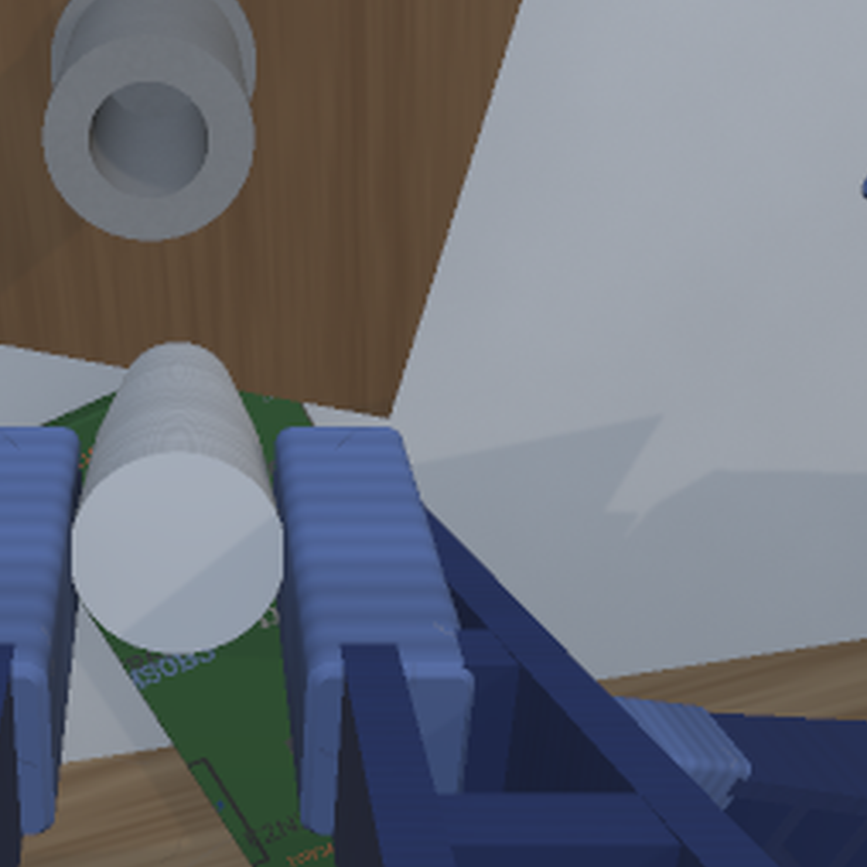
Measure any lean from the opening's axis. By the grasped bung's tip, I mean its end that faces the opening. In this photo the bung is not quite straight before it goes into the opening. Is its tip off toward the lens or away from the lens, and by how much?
Away from the lens, 11°
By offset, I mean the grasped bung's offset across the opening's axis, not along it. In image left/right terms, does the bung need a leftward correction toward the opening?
Yes
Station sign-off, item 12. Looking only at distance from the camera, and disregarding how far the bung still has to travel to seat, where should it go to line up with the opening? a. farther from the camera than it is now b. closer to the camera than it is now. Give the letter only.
b
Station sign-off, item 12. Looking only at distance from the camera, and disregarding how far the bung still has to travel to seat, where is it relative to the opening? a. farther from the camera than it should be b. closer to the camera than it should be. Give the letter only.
a
